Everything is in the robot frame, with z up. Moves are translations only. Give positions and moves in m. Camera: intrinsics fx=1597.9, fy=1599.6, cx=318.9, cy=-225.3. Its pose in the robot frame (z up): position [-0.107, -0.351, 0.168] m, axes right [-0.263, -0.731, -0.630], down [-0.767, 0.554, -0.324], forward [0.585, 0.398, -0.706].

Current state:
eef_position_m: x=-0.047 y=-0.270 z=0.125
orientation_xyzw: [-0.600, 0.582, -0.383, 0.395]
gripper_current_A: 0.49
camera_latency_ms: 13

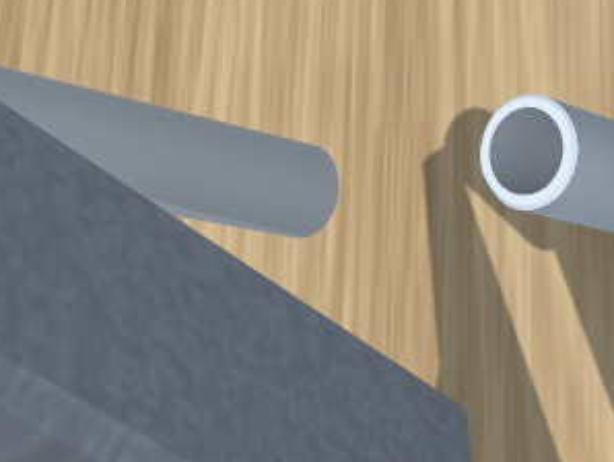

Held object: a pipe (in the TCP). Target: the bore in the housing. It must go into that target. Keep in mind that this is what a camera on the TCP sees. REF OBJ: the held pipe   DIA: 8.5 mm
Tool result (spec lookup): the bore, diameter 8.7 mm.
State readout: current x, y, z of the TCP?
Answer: x=-0.047 y=-0.270 z=0.125
